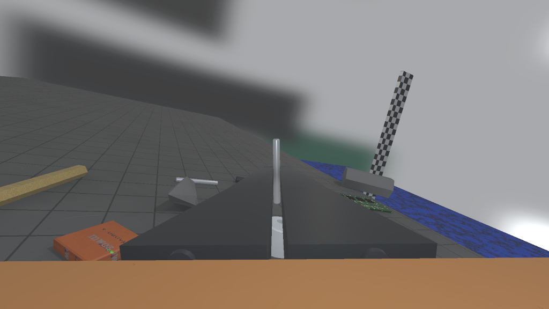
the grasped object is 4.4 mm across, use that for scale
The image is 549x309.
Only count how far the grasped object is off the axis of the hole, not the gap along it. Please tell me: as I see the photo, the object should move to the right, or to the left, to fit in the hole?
To the right
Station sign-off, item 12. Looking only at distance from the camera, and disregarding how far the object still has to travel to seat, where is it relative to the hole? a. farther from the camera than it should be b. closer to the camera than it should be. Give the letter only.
b
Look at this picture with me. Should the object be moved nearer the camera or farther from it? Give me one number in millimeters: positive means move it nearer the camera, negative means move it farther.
-5 mm
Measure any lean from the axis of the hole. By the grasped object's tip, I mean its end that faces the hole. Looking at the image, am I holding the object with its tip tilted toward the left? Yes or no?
No
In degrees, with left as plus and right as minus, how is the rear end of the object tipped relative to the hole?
+14°
